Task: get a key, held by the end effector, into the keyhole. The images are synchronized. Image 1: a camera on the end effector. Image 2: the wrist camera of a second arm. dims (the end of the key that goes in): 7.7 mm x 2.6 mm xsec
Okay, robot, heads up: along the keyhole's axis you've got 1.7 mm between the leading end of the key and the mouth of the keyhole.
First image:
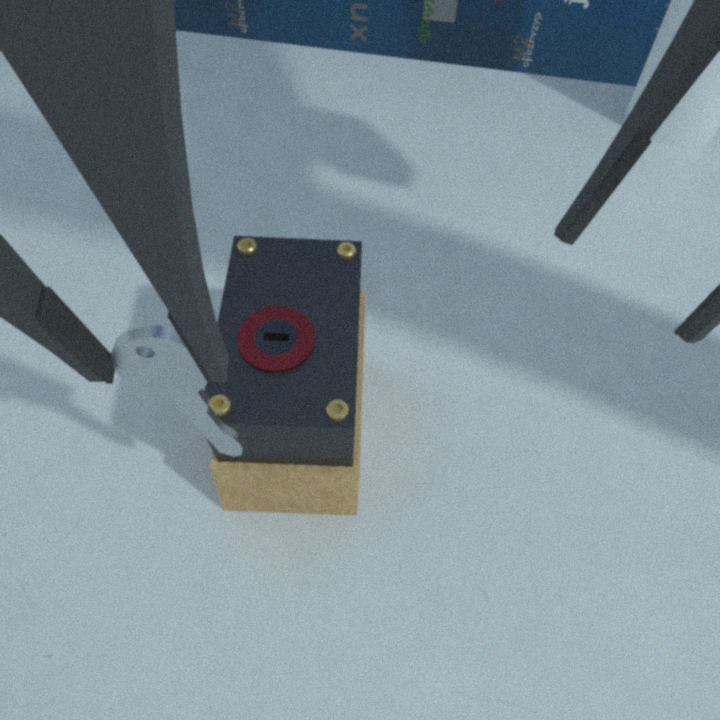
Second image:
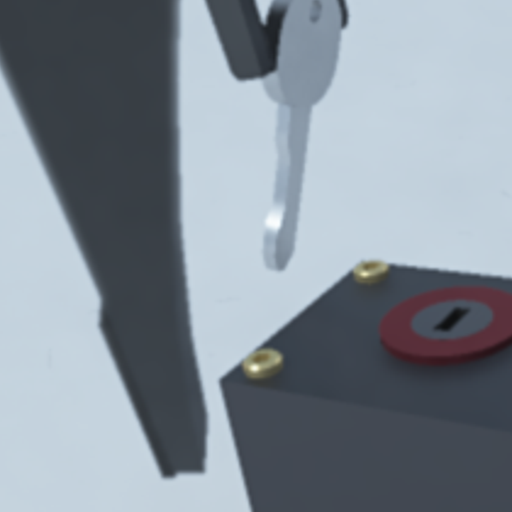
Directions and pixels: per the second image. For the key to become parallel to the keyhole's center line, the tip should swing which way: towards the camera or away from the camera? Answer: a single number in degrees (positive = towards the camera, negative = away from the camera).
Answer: -10
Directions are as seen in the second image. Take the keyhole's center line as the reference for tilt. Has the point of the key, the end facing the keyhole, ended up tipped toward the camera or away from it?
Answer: Toward the camera
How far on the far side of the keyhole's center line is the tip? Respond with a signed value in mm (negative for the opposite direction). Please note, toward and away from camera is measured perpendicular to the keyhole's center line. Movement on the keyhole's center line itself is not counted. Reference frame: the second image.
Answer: 28.4
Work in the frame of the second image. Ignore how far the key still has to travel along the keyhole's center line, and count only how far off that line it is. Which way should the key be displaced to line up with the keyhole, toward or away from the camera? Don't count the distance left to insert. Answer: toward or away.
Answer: toward
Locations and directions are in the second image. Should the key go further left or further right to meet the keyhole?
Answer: right
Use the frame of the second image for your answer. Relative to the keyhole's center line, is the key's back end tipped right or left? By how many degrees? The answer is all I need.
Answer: Right, 18°
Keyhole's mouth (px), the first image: (276, 337)
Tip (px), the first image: (238, 451)
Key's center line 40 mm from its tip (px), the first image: (161, 362)
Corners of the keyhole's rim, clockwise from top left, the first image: (263, 332), (289, 333), (288, 341), (262, 340)
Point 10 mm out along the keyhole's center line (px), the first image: (273, 318)
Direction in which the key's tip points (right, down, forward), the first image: [0.28, 0.61, 0.74]
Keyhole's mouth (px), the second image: (452, 319)
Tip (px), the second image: (275, 269)
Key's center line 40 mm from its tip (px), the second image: (302, 43)
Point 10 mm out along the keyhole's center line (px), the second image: (444, 264)
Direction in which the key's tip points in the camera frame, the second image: [-0.16, 0.92, 0.36]
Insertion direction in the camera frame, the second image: [0.13, 0.83, 0.54]
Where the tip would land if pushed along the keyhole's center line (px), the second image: (277, 277)
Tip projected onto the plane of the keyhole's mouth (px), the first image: (239, 454)
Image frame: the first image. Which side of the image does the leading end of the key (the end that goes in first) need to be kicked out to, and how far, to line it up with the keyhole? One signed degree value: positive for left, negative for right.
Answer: 14°
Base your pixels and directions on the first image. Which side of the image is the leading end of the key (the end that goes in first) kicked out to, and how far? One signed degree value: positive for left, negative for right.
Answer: -14°
